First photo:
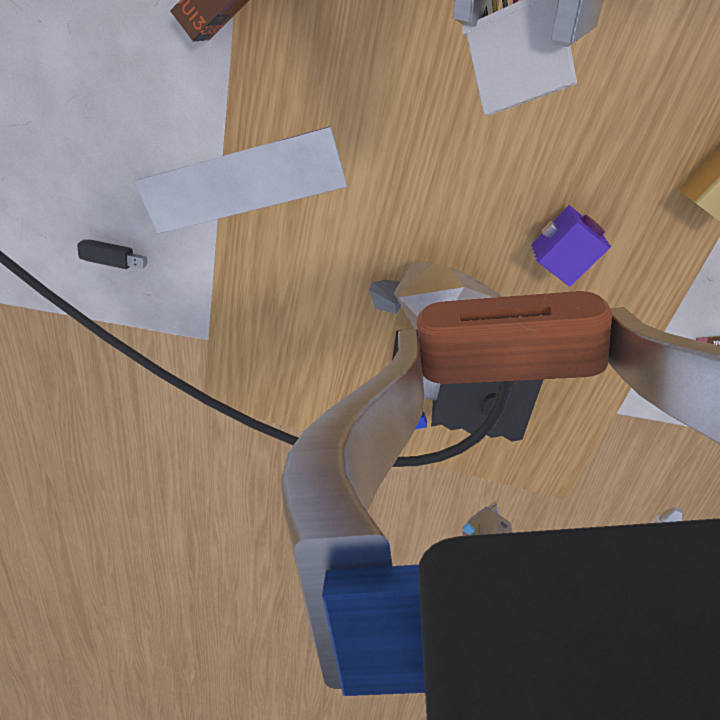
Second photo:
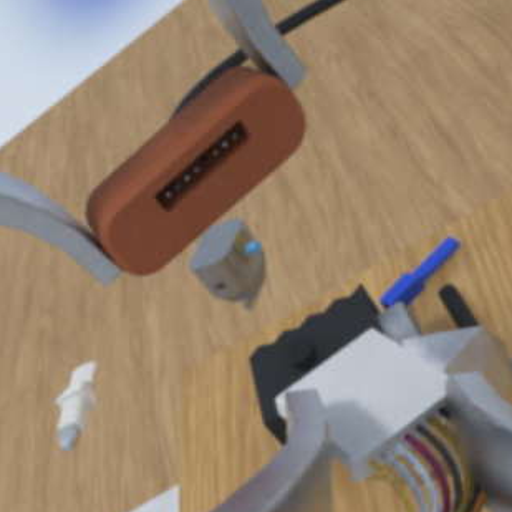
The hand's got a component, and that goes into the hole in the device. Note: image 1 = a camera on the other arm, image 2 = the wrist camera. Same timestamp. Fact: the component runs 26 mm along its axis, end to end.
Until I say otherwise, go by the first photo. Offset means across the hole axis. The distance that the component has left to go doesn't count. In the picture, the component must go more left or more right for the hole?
More left

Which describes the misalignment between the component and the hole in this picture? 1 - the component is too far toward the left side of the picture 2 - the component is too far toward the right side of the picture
2

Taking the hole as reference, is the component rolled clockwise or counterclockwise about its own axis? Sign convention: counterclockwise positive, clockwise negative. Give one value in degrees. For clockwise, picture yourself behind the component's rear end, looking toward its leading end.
-15.5

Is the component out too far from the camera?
Yes

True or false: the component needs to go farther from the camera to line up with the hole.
False

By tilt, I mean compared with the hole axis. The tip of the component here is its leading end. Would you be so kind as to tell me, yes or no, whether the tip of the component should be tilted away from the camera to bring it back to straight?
Yes

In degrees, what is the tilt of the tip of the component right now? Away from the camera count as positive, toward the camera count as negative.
-15.9°

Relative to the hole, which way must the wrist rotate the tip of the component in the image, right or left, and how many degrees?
Left, 11.0 degrees

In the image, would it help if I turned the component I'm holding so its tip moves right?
No

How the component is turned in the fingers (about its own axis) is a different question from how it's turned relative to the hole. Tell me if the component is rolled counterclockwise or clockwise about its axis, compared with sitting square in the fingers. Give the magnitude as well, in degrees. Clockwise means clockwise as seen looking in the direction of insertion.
10.9 degrees counterclockwise
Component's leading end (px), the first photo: [529, 100]
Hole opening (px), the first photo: [505, 313]
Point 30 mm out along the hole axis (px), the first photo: [502, 219]
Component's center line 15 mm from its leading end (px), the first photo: [518, 47]
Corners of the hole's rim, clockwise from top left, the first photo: [460, 312], [550, 306], [552, 315], [460, 321]
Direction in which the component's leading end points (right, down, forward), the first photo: [0.27, 0.94, 0.21]
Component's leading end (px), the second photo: [325, 370]
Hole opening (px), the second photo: [203, 167]
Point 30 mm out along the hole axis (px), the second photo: [244, 198]
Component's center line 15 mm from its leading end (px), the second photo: [374, 404]
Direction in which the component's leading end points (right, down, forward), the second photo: [-0.53, -0.53, 0.66]
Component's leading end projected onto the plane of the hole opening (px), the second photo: [240, 284]
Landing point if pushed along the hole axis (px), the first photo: [529, 270]
